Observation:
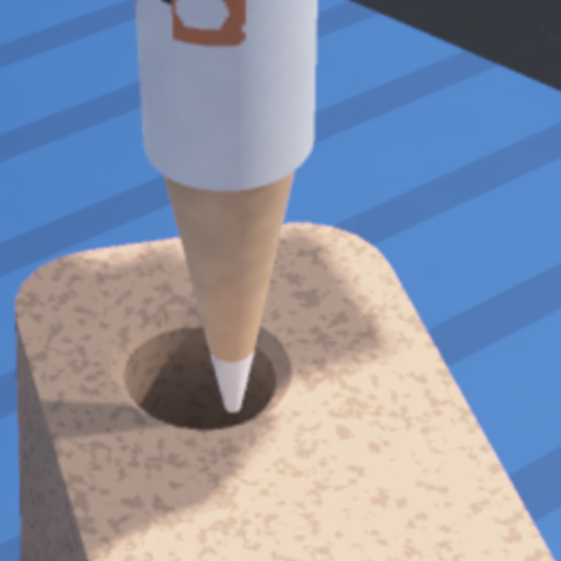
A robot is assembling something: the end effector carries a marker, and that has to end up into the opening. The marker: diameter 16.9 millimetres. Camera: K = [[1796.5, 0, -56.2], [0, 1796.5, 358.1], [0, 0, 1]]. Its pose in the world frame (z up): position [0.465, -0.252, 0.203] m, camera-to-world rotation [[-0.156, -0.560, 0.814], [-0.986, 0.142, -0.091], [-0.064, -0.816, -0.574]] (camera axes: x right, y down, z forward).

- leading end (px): (232, 406)
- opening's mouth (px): (200, 367)
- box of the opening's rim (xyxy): [125, 317, 277, 419]
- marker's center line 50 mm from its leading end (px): (226, 44)
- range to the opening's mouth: 21.6 cm
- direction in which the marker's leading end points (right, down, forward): [0.12, 0.71, 0.69]
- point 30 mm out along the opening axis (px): (215, 162)
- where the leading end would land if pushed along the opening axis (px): (232, 414)
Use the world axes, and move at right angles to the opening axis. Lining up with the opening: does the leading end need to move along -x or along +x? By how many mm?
+x, 8.4 mm
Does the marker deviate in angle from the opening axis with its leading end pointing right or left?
right
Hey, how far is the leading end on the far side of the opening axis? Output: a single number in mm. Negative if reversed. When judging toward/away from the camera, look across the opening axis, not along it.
-7.6
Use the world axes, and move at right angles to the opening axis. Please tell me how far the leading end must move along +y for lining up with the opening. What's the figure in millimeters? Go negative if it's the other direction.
1.4
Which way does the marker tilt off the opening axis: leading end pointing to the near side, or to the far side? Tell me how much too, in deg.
far side, 2 degrees
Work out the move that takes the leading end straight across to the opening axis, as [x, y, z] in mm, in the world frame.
[8.4, 1.4, 1.1]
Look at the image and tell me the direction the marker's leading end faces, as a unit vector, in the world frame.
[0.14, -0.08, -0.99]
